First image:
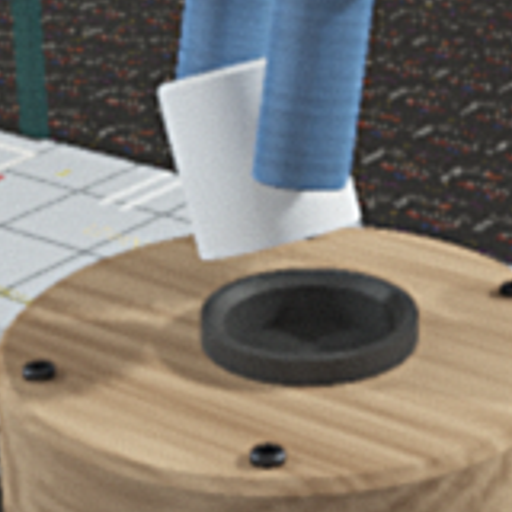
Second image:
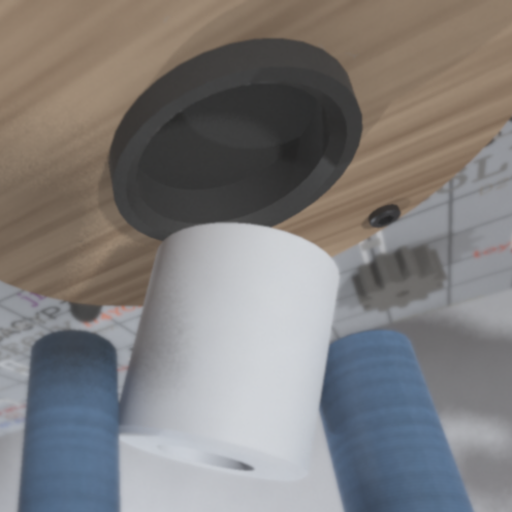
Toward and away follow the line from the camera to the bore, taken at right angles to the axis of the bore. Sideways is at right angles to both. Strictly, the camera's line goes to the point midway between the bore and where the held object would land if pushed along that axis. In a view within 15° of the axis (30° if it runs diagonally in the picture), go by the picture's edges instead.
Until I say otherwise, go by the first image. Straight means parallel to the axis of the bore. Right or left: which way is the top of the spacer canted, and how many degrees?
Left, 13 degrees
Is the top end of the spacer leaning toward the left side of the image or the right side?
Left side
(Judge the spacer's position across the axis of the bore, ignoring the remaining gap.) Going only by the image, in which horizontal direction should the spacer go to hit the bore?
Rightward
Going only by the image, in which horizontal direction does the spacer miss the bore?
Leftward
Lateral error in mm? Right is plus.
-5.1 mm
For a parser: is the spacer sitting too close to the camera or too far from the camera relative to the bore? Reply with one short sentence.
It is too close to the camera.
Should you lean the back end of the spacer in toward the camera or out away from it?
toward
